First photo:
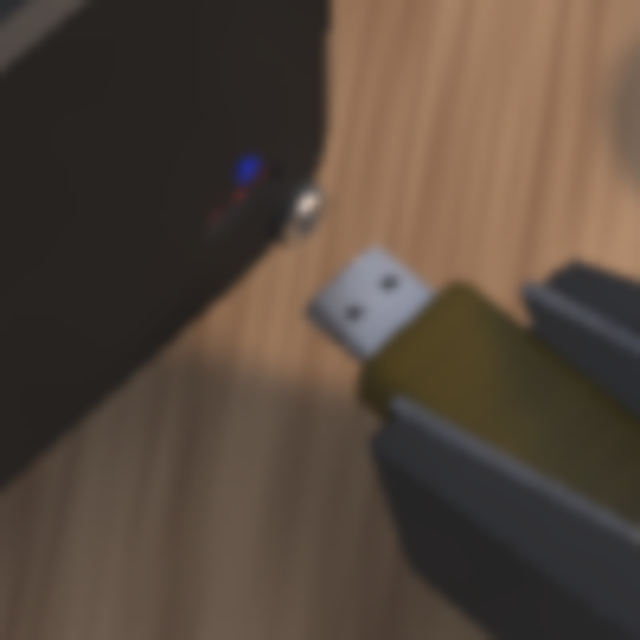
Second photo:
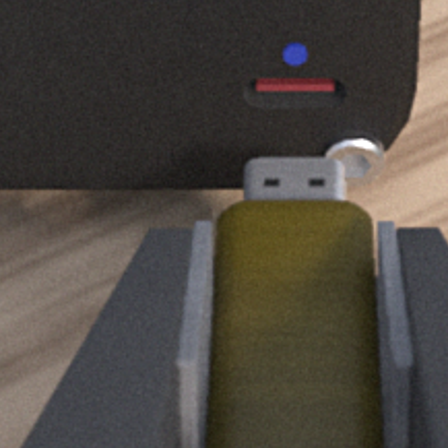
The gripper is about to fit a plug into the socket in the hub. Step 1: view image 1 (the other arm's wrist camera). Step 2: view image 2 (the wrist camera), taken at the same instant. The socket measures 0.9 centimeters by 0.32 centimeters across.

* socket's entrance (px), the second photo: (295, 93)

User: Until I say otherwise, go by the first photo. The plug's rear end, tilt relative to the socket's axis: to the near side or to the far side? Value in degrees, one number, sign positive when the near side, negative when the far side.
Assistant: 0
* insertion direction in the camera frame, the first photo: [-0.72, -0.62, 0.30]

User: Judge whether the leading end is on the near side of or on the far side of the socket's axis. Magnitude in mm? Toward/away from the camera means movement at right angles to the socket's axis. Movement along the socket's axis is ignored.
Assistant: far side, 0.2 mm
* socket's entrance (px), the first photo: (245, 201)
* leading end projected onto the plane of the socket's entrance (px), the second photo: (294, 95)
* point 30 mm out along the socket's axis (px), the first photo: (541, 441)
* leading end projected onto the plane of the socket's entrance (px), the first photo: (244, 203)
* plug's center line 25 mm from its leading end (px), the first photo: (589, 483)
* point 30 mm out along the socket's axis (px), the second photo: (295, 341)
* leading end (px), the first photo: (339, 280)
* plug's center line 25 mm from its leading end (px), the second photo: (294, 392)
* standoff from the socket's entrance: 9.8 mm
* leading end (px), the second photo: (294, 168)
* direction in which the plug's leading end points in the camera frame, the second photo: [0.00, -0.59, 0.81]

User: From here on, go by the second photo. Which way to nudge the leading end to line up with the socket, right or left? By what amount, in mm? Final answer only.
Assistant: right, 0.1 mm
